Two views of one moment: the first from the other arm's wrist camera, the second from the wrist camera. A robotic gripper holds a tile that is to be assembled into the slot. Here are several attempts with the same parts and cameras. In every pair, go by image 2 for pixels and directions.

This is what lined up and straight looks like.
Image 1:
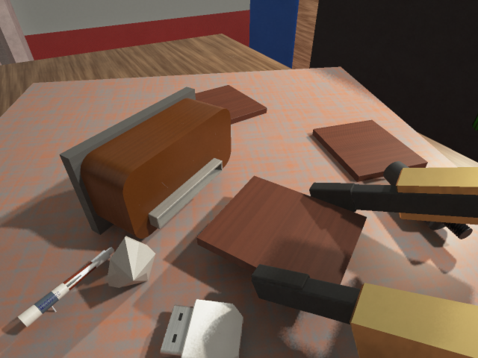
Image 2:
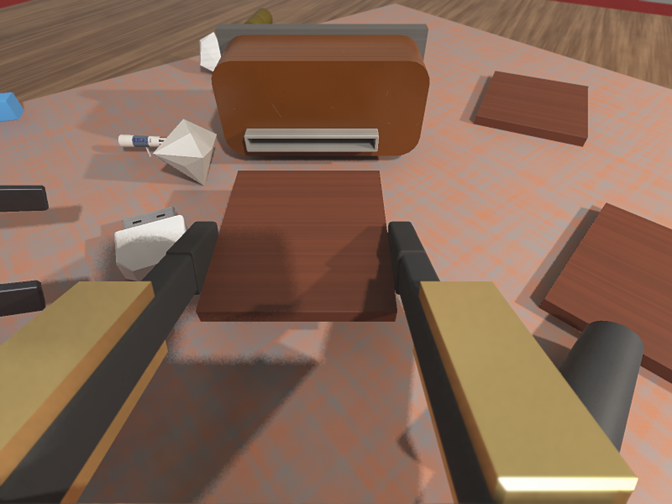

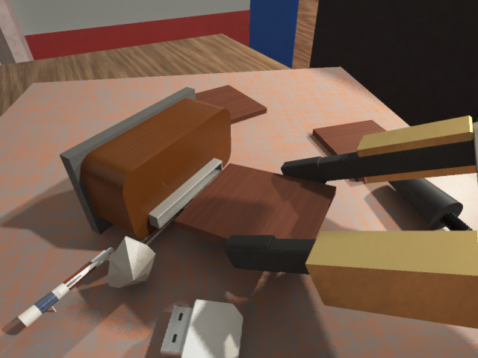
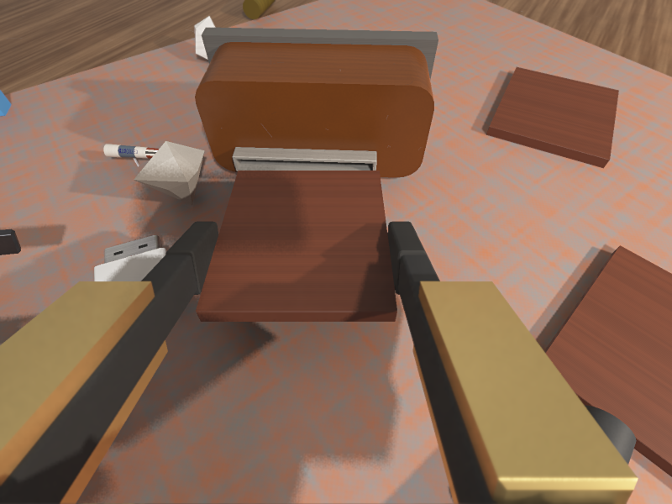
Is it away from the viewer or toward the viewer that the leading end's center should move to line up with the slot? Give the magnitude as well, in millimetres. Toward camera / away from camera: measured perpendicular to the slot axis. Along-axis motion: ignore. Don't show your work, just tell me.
1 mm away
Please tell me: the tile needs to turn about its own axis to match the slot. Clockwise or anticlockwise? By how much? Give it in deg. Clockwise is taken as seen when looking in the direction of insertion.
0.0 degrees
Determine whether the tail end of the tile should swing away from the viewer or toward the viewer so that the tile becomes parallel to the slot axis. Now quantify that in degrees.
6.6 degrees away
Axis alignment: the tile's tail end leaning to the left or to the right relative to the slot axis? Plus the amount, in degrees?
1.7 degrees right
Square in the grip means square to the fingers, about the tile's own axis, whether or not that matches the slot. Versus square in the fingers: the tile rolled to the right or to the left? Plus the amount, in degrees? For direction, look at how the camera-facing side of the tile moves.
0.0 degrees
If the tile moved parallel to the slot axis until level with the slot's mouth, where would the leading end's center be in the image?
(310, 165)

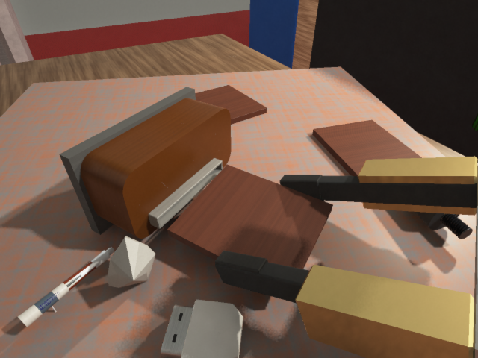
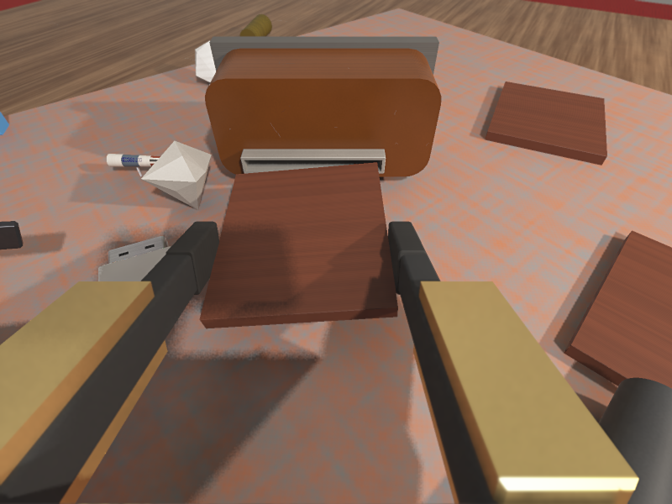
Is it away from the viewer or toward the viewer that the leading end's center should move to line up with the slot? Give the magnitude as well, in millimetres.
1 mm away
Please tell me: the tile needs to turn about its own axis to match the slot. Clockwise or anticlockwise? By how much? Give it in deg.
5.1 degrees clockwise
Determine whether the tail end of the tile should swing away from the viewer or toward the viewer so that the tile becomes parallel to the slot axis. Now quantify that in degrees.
1.7 degrees toward
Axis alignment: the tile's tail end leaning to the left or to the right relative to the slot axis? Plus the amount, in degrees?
1.2 degrees right
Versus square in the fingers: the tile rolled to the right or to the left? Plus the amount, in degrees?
5.1 degrees left
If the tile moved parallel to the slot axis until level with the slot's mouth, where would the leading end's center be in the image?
(307, 164)
